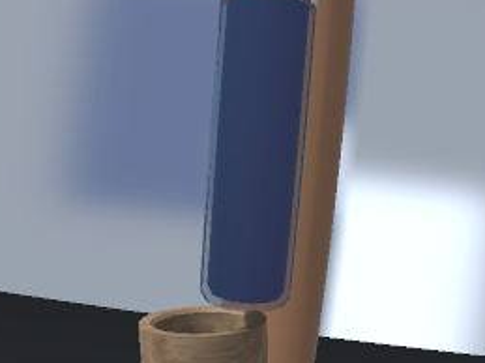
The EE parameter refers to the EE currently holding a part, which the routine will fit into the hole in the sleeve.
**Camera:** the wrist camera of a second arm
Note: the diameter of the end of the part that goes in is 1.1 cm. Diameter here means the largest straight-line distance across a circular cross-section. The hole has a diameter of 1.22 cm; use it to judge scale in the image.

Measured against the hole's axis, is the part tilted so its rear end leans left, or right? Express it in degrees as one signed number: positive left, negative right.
-5.9

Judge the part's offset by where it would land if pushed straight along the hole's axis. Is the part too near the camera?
Yes

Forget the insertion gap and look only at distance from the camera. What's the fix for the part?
Move it away from the camera.

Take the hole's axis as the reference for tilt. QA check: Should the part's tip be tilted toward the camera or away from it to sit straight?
The tip should be tilted 5.2° toward the camera.

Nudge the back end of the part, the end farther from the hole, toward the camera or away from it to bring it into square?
Away from it

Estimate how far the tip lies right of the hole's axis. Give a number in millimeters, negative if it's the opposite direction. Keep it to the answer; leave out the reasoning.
5.2

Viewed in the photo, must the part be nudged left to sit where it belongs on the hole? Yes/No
Yes

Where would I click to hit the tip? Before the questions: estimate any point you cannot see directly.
(244, 299)

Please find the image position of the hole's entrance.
(202, 319)

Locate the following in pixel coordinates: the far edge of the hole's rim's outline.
(203, 308)

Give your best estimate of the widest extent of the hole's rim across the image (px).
97 px

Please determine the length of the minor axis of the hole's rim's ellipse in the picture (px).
24 px

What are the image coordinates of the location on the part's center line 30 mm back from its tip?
(265, 45)

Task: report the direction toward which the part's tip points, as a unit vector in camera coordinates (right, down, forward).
[-0.08, 0.96, 0.27]

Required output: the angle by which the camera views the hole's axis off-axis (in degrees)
76.1°

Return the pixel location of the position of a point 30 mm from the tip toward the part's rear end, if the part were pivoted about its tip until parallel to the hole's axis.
(236, 48)

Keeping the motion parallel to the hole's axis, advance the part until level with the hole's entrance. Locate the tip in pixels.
(245, 321)
